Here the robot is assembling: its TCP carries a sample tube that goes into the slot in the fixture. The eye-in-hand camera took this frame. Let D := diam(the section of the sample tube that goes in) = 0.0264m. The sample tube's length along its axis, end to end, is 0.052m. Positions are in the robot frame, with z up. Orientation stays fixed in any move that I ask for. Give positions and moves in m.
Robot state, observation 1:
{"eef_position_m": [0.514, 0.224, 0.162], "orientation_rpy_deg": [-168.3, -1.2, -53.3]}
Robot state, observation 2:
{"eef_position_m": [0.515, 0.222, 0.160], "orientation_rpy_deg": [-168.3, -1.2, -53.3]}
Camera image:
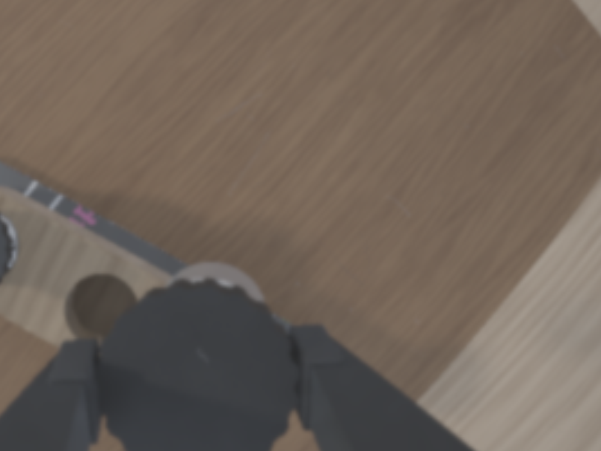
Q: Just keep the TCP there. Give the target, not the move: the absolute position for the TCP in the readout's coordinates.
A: [0.515, 0.222, 0.160]
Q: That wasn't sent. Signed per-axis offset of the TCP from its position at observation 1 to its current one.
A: [0.001, -0.002, -0.002]
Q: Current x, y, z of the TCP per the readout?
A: [0.515, 0.222, 0.160]
